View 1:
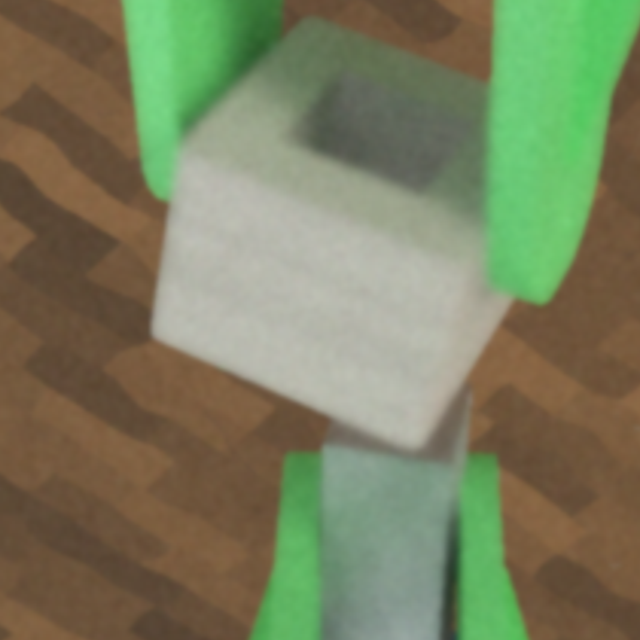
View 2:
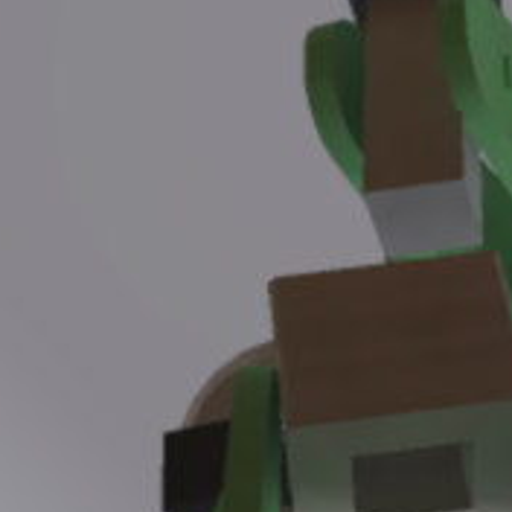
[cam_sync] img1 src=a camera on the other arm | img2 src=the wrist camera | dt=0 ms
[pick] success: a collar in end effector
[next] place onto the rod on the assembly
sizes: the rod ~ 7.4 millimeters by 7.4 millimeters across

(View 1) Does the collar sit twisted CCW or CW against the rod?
It sits twisted 11.7° CW.
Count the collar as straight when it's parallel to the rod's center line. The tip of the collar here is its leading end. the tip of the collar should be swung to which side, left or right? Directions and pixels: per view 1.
right
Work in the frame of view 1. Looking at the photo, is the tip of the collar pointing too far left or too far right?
It's pointing too far left.
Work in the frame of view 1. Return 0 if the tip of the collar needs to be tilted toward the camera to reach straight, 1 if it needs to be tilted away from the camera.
0
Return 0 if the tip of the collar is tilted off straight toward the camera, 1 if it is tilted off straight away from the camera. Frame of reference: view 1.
1
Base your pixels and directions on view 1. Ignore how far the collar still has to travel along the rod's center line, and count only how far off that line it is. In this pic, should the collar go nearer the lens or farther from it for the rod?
Farther
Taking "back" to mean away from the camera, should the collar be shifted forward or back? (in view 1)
back
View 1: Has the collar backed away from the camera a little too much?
No
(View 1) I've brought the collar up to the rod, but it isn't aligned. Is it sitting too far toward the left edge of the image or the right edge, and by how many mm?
The left edge, 3.6 mm
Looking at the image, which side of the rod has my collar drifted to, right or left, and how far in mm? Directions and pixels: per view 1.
Left, 3.6 mm
